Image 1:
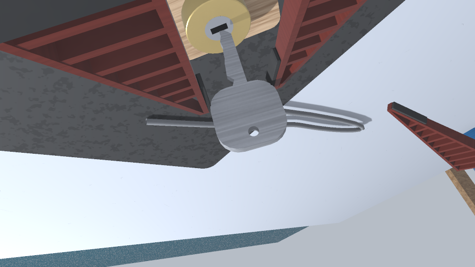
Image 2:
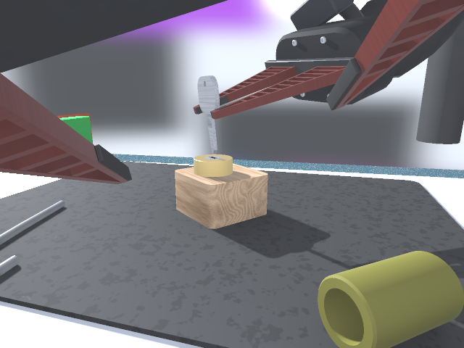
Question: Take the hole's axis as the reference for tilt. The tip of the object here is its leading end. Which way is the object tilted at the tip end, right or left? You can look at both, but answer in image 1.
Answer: Right
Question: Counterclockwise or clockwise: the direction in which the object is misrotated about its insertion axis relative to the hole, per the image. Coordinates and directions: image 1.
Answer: clockwise
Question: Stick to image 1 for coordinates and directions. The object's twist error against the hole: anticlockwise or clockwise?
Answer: The twist error is clockwise.
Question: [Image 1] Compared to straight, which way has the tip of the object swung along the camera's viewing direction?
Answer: Toward the camera
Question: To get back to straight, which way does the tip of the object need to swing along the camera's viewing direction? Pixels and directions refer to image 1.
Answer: Away from the camera
